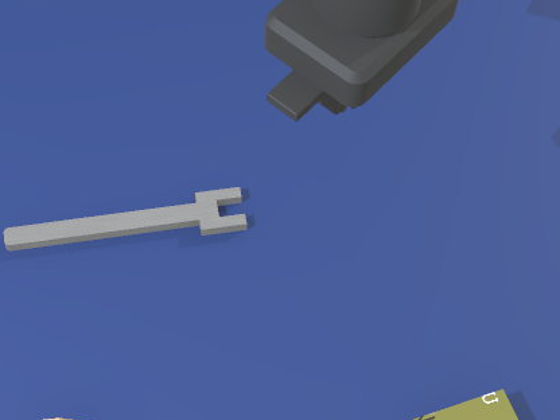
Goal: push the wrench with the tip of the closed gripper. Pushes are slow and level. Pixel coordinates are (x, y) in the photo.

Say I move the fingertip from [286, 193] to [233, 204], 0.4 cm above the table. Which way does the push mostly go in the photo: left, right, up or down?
left

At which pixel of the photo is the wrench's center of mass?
[136, 222]

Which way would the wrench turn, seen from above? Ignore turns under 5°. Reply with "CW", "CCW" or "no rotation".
no rotation
